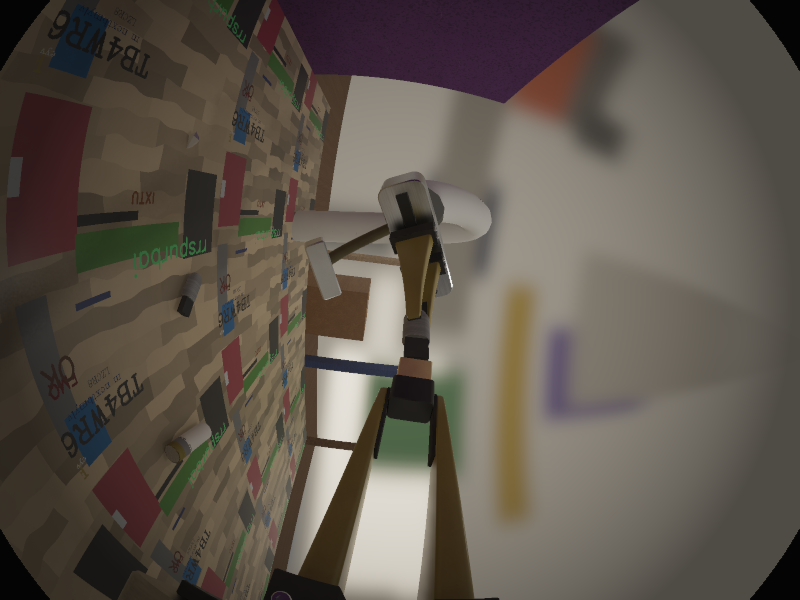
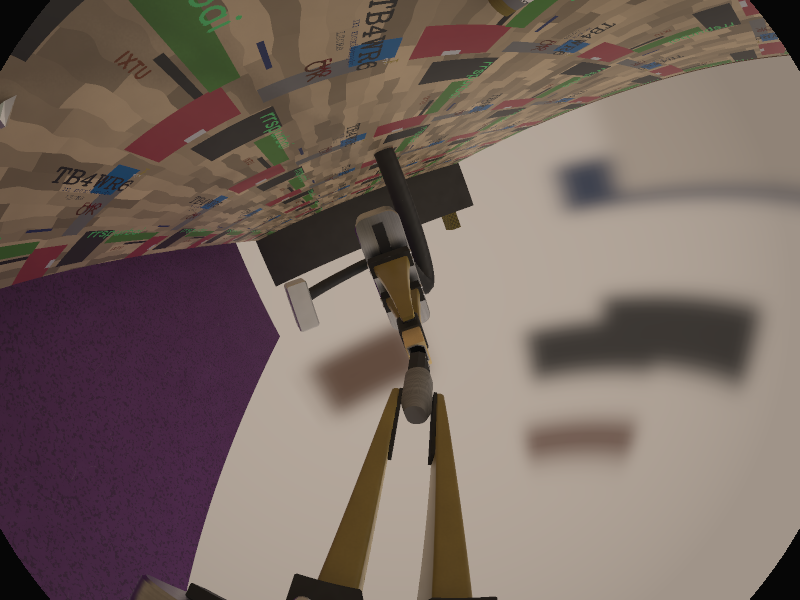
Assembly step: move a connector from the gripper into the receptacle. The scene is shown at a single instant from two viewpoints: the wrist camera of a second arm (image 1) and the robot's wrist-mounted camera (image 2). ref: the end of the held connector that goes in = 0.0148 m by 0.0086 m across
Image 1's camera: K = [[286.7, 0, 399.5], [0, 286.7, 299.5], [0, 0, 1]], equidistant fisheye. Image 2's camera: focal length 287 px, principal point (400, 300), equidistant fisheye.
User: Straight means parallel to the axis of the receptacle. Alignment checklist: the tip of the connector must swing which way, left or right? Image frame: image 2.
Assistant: left
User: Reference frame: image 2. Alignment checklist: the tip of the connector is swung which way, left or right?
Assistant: right
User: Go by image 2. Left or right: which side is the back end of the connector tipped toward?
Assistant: Left
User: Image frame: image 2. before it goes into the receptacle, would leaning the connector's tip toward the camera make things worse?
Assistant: no
